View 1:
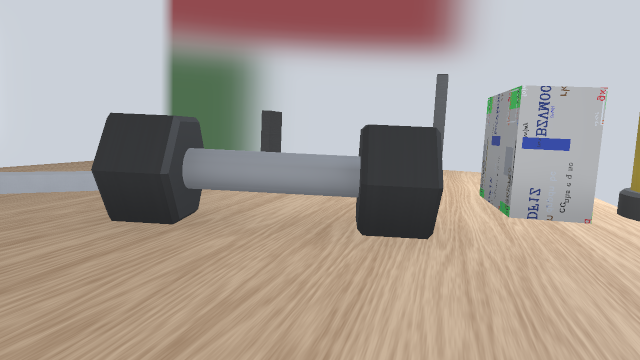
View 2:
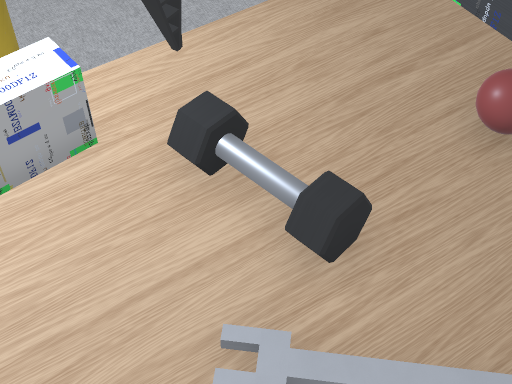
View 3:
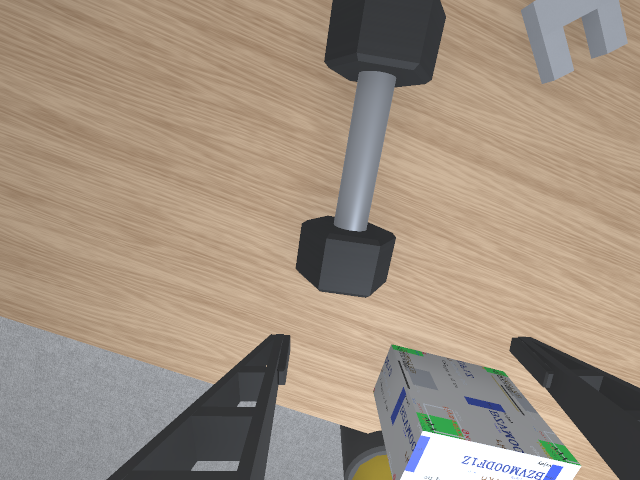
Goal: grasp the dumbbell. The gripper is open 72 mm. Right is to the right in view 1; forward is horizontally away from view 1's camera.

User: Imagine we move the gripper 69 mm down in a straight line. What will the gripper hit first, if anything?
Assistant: Nothing
